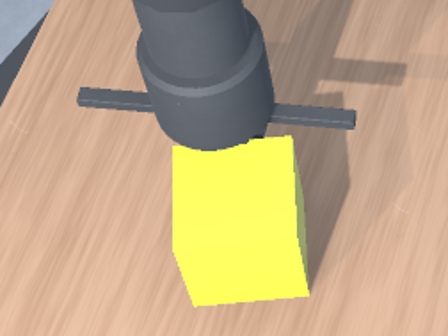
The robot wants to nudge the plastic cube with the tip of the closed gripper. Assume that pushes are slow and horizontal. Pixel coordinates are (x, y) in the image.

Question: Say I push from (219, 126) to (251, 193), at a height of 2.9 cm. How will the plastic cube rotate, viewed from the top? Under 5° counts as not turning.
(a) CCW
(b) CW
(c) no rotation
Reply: b

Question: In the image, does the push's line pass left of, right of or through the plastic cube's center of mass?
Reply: Right of it

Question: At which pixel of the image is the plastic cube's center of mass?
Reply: (242, 222)

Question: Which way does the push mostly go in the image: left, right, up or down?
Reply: down
